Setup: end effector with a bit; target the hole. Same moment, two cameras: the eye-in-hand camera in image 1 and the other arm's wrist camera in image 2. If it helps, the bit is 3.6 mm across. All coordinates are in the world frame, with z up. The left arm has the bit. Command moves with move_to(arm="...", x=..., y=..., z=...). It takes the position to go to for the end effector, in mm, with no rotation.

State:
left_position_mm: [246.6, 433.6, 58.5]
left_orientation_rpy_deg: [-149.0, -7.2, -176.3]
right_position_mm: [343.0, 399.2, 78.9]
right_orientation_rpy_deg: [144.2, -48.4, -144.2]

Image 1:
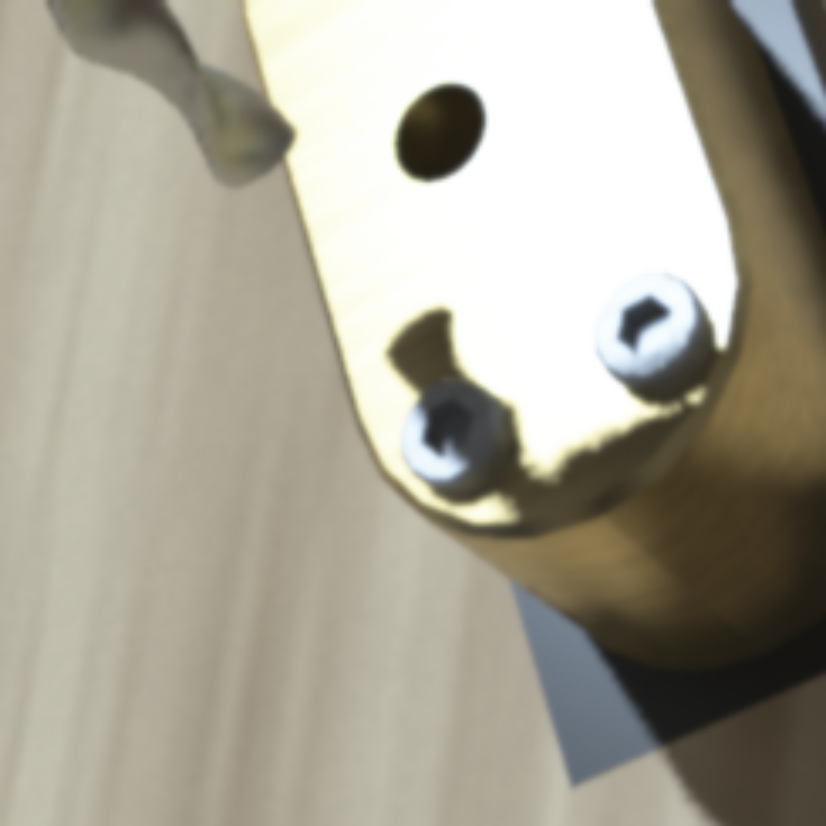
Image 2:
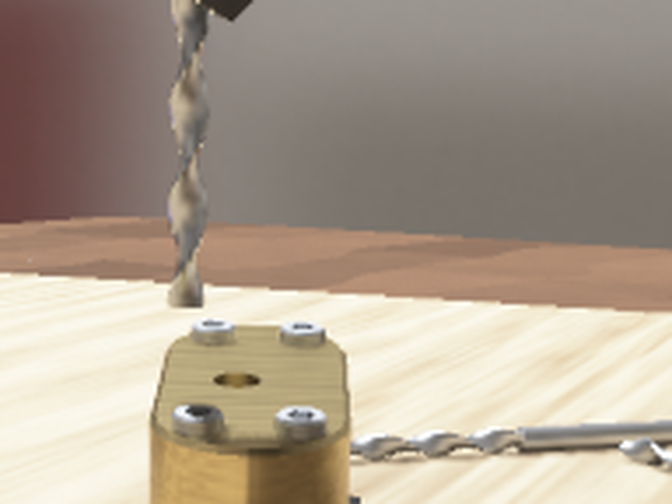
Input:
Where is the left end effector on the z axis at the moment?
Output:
58.5 mm
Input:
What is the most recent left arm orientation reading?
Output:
[-149.0, -7.2, -176.3]
